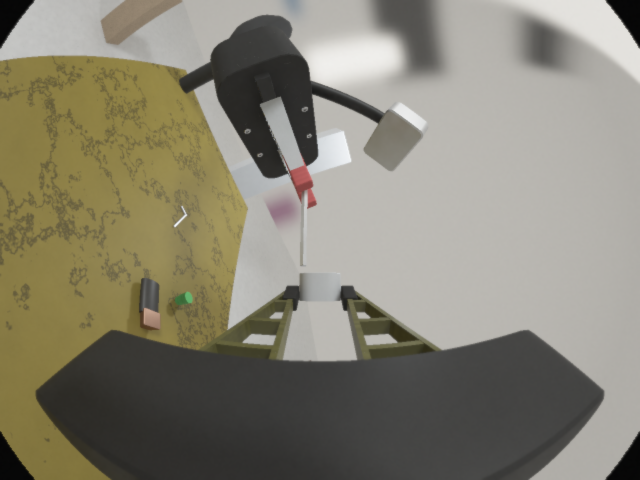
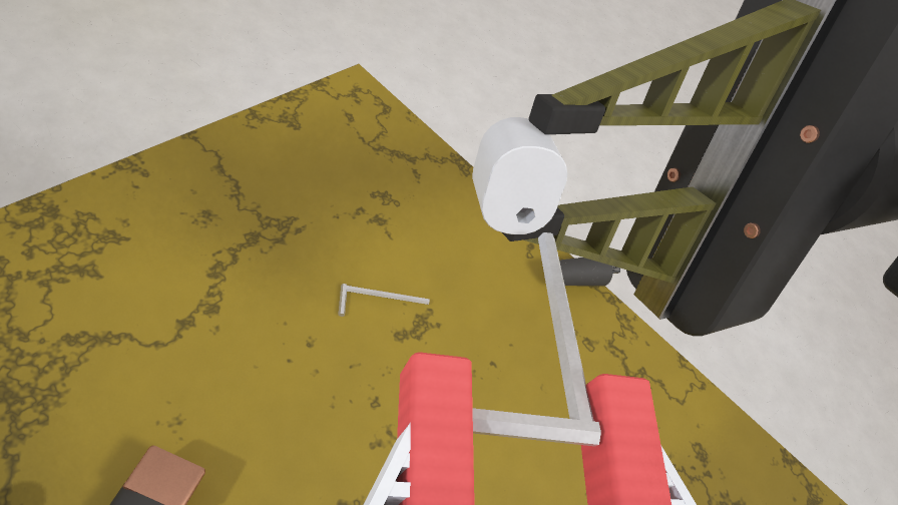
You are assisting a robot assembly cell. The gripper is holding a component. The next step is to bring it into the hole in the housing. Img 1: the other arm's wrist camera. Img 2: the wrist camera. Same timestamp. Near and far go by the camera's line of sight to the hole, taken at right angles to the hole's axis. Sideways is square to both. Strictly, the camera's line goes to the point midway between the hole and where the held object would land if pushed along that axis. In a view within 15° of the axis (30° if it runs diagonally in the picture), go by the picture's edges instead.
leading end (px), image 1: [303, 265]
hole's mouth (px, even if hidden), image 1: [309, 273]
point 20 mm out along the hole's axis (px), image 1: [309, 239]
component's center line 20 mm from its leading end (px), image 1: [303, 232]
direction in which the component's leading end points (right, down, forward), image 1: [0.00, 0.95, -0.32]
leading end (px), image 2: [546, 238]
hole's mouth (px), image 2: [525, 215]
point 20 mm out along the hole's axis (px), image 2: [544, 265]
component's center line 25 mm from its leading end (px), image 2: [559, 304]
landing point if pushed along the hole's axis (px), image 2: [542, 229]
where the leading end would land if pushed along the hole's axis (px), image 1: [303, 272]
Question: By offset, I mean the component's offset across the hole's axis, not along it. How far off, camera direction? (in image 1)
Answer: 5 mm too close to the camera.
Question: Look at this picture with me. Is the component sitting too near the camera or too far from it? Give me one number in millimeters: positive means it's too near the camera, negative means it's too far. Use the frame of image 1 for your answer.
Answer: +5 mm
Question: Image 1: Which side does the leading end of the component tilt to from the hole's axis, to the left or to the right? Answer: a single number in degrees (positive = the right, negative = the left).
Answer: 0
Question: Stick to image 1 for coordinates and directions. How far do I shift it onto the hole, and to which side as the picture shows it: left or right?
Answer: 4 mm to the right
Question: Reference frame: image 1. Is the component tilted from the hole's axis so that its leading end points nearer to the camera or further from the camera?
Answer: nearer
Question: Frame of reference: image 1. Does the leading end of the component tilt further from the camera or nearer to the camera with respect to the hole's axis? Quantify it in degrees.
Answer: nearer, 7°
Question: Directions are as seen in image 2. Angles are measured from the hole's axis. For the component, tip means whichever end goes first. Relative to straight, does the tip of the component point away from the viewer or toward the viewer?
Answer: away
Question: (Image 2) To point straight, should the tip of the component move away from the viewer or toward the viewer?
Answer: toward
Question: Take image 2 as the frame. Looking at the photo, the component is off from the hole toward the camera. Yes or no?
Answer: No
